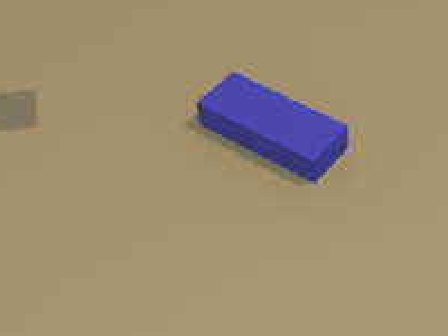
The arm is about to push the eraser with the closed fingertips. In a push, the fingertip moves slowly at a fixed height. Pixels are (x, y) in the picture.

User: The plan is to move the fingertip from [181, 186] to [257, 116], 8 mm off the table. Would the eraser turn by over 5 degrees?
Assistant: Yes.
